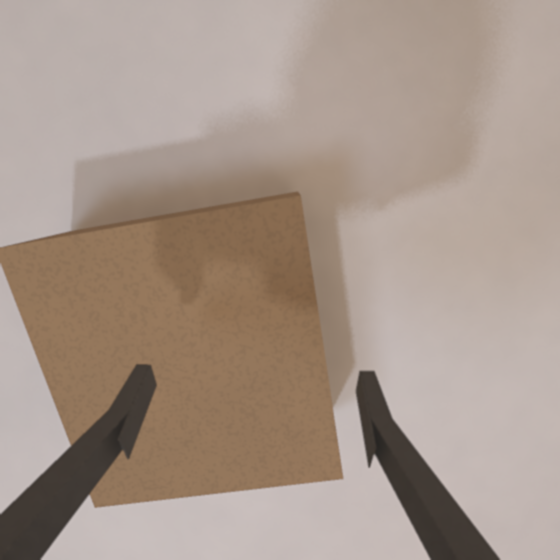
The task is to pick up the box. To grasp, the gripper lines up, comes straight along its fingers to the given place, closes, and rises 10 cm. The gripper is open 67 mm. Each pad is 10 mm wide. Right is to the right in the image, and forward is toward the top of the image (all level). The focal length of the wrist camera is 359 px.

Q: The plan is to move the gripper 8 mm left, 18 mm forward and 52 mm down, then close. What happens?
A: A finger hits the box on the way in.
